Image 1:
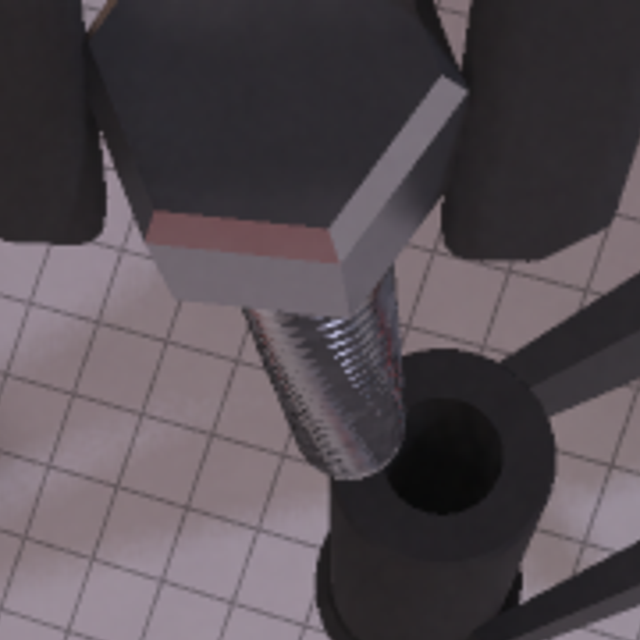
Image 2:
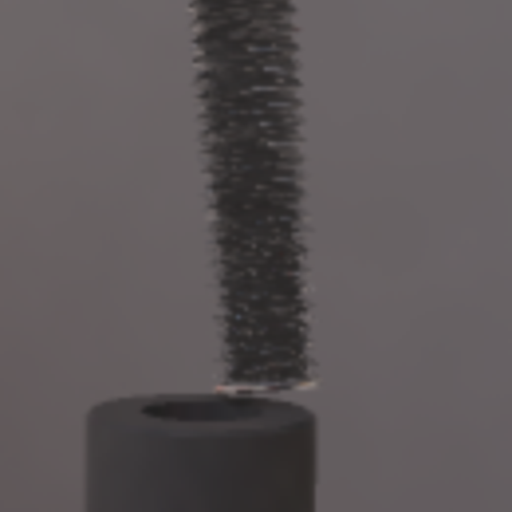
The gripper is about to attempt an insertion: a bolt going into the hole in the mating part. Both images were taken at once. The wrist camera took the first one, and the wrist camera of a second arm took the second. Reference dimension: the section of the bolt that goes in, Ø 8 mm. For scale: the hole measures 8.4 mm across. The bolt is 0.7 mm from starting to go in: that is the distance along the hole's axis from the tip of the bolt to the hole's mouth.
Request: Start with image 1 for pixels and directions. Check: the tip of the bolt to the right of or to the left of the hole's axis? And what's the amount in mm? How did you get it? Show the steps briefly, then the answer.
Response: Tip at (350, 423), hole at (442, 456)
Gap along the axis ≈ 0.7 mm
Pushed straight in, it lands at (350, 428)
Its miss has a component of 94.6 px left
Scale that way ≈ 14.43 px/mm
Offset = 94.6 / 14.43 = 6.6 mm
Answer: 6.6 mm left
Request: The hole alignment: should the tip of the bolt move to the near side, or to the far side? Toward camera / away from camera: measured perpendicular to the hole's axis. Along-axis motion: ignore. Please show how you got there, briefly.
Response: Image 1: tip at (350, 423), hole at (442, 456)
Image 2: tip at (269, 390), hole at (201, 411)
Let g be the gap along the axis, d the offset away from image 1's camera, and s the offset to the right in image 1
s ≈ -6.6 mm
In image 1 it looks 1.0 mm out along the axis: 0.42 g + 0.91 d + 0.08 s = 1.0
In image 2 it looks 1.5 mm out along the axis: 0.99 g - 0.09 d - 0.14 s = 1.5
Solving: g = 0.7 mm, d = 1.4 mm
Answer: near side
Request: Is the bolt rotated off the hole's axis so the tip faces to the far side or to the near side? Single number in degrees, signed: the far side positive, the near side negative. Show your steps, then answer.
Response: Tip at (350, 423)
30 mm back along its center line: (297, 205)
If it were straight, that would be at (354, 103)
The difference has a component of 99.6 px to the near side
At about 21.95 px/mm, that's 99.6 / 21.95 = 4.5 mm
Its tail end leans asin(4.5 / 30) = 9° that way, so its tip points to the far side
Answer: 9
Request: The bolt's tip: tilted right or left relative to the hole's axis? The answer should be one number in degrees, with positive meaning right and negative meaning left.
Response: 4
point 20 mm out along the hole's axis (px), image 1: (474, 289)
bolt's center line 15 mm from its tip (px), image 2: (254, 176)
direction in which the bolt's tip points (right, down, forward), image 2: [0.07, 1.00, 0.05]
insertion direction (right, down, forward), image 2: [-0.02, 0.98, 0.19]
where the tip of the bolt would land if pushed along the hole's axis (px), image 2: (269, 401)
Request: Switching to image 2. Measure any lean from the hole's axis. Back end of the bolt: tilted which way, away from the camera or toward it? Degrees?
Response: Away from the camera, 8°
